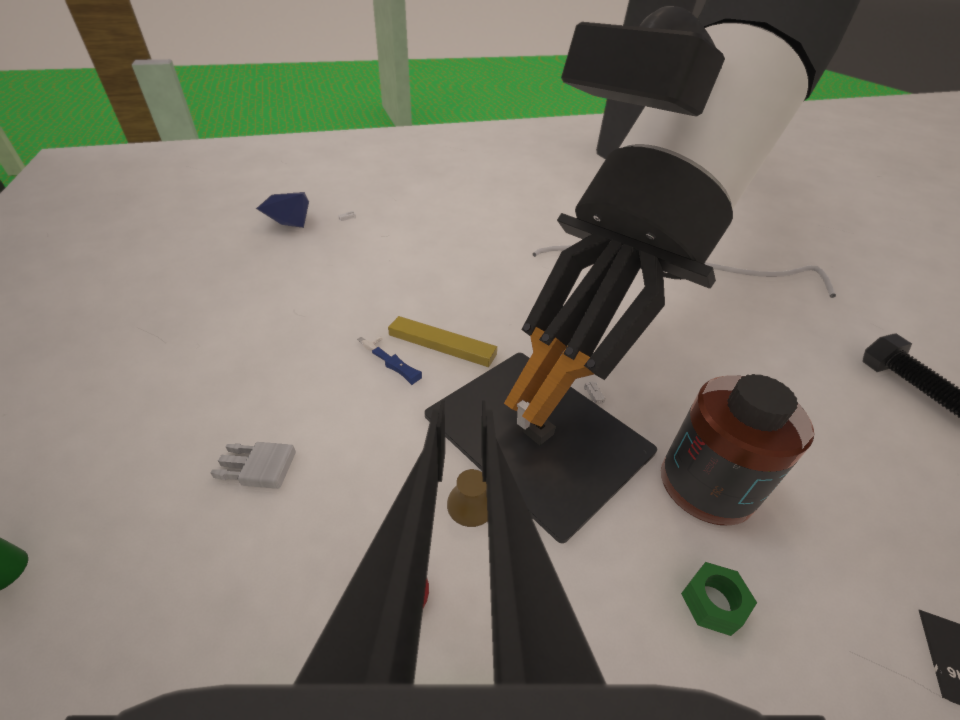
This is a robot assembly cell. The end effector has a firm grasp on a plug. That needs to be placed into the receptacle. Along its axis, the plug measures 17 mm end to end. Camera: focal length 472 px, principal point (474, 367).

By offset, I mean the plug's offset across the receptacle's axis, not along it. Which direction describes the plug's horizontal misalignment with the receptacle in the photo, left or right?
Left
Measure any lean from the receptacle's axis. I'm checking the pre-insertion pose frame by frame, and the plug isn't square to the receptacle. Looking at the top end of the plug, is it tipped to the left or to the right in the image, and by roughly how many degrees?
To the left, about 3°
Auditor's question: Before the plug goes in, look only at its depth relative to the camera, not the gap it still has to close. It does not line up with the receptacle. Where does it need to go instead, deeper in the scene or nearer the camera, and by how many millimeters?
Deeper in the scene, 3 mm
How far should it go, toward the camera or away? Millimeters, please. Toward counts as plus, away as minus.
-3 mm
